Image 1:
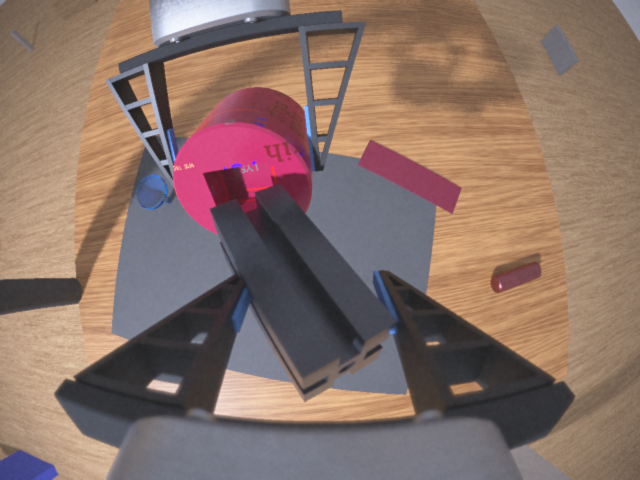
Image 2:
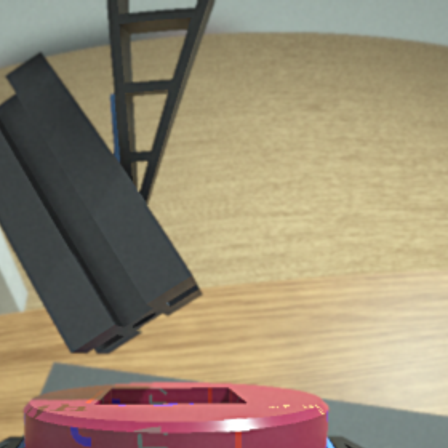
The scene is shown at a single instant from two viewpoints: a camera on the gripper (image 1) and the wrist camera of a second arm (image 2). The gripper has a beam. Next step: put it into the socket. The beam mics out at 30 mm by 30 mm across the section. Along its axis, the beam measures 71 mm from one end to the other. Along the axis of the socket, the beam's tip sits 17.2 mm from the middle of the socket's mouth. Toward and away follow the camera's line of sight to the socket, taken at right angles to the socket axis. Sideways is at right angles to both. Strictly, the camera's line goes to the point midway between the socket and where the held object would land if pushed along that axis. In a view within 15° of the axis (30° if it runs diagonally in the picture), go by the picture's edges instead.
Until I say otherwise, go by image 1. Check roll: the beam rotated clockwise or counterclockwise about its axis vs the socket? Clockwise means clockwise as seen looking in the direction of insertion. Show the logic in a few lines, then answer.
Across its leading end, its midline runs from (217, 235) to (281, 210)
Matched to the socket, that would run from (218, 239) to (281, 207)
So it's rolled about 8° clockwise
Answer: Clockwise
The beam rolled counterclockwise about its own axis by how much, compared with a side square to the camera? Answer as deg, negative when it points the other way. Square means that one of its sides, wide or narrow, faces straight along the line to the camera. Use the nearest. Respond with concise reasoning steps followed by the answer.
Across its leading end, its midline runs from (217, 235) to (281, 210)
Square to the camera, that would run from (220, 241) to (279, 204)
So it's rolled about 15° clockwise
Answer: -15
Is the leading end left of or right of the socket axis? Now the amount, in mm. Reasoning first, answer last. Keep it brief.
Leading end at (250, 223), socket at (242, 195)
Gap along the axis ≈ 17.2 mm
Pushed straight in, it lands at (256, 198)
Its miss has a component of 14.1 px right
Scale that way ≈ 2.12 px/mm
Offset = 14.1 / 2.12 = 6.7 mm
Answer: Right, 6.7 mm
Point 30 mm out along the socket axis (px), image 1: (228, 240)
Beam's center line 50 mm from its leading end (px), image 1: (310, 314)
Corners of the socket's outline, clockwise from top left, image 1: (202, 172), (267, 162), (281, 216), (223, 223)
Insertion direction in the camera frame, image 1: [-0.01, -0.70, 0.71]
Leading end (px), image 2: (144, 320)
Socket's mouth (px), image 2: (170, 394)
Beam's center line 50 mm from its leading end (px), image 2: (47, 162)
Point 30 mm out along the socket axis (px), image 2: (170, 264)
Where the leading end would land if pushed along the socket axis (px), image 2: (145, 393)
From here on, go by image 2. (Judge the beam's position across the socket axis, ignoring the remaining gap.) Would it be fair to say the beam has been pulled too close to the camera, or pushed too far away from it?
pushed
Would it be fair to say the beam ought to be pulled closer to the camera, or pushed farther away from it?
pulled
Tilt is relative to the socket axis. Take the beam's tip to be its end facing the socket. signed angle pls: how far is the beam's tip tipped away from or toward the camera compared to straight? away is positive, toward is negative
-8°
